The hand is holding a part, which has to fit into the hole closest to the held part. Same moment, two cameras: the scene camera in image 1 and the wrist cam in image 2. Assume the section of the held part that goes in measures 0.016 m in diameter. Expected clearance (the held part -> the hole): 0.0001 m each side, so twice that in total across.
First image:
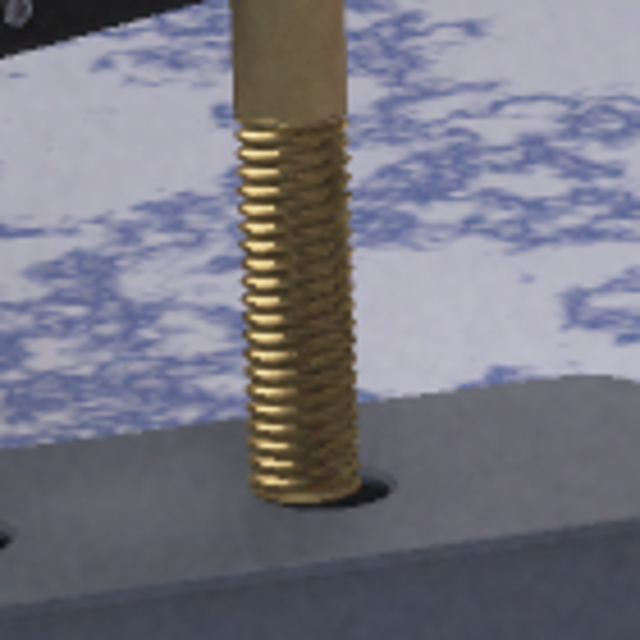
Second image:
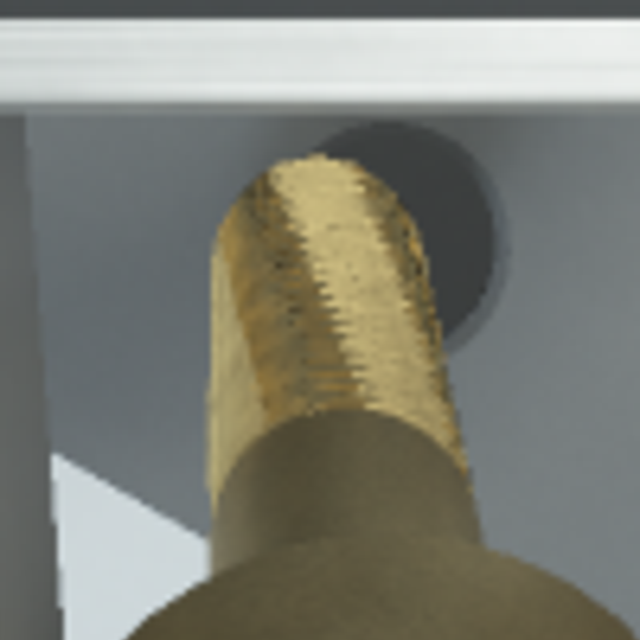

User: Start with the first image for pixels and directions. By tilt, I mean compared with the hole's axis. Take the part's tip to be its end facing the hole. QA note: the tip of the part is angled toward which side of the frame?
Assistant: Left
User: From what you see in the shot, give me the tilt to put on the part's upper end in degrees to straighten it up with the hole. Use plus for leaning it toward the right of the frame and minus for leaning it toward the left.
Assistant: -2°
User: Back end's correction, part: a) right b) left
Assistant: b
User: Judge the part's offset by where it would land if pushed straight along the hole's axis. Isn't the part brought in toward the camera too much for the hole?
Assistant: Yes
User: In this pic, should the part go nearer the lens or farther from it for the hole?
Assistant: Farther
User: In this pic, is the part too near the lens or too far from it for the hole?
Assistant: Too near
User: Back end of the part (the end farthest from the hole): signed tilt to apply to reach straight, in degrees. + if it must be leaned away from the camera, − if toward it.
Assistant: -2°
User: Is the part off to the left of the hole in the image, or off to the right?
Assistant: It's off to the left.
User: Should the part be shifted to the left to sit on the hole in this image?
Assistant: No
